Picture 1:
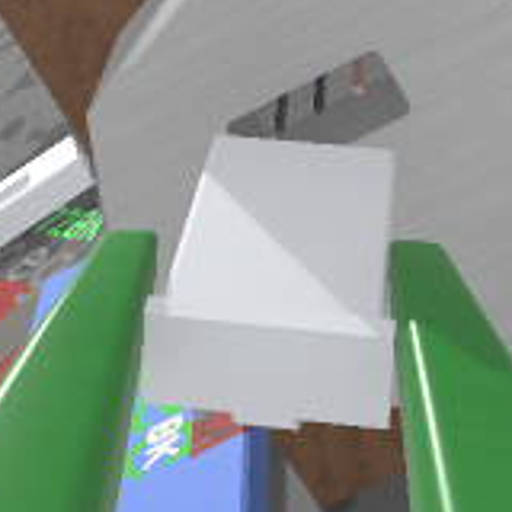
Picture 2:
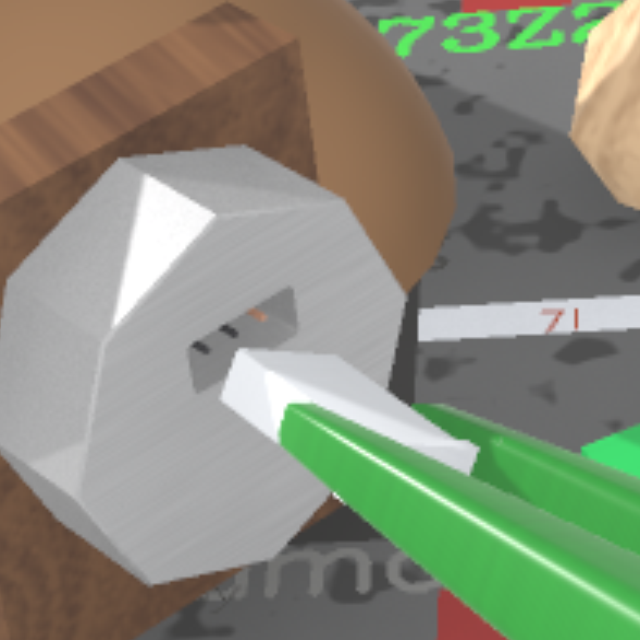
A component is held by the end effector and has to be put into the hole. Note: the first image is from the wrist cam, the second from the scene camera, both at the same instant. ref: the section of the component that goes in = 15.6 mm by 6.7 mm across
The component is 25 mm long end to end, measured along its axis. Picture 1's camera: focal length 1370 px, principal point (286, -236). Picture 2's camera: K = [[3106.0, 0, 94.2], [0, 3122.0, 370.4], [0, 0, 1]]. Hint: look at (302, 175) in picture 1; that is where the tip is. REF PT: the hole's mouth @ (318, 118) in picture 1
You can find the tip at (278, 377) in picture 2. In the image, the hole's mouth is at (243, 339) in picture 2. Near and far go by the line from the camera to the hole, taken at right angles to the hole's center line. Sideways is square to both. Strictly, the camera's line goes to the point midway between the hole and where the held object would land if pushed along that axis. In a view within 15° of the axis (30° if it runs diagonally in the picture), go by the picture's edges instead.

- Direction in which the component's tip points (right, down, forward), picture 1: [0.11, -0.25, 0.96]

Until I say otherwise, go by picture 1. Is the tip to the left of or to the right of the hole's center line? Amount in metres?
Left, 0.001 m

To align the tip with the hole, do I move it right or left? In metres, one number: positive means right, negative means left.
0.001
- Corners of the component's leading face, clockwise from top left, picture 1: (213, 132), (396, 148), (392, 218), (212, 201)

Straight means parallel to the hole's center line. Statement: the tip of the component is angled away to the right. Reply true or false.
true
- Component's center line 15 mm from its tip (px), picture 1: (282, 283)

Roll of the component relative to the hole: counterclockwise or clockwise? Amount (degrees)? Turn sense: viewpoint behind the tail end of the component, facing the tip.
Clockwise, 31.8 deg

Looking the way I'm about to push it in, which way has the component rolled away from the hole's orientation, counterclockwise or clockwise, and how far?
Clockwise, 31.8°.

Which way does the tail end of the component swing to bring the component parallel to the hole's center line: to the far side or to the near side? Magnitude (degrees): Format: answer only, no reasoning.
Near side, 2.1 deg

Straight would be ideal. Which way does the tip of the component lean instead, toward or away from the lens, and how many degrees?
Toward the lens, 2.1°
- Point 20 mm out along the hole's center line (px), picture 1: (310, 241)

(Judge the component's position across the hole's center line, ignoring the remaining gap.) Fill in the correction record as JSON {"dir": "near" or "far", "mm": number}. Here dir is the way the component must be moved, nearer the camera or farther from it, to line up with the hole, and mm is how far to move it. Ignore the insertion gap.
{"dir": "near", "mm": 1}

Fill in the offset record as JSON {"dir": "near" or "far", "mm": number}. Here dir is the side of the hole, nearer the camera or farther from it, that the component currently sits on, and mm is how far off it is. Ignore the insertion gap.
{"dir": "far", "mm": 1}
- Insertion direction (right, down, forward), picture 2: [-0.60, -0.40, 0.70]
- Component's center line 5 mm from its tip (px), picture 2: (304, 396)
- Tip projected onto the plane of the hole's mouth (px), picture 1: (306, 130)
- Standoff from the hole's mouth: 0.008 m
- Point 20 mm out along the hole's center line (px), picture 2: (357, 409)
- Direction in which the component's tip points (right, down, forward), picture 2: [-0.54, -0.42, 0.73]
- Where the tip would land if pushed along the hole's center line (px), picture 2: (234, 349)
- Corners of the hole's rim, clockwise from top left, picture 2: (186, 347), (292, 283), (299, 332), (195, 396)

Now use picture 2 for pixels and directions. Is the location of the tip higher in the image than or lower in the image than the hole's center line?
Lower

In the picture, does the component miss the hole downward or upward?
It misses downward in the picture.
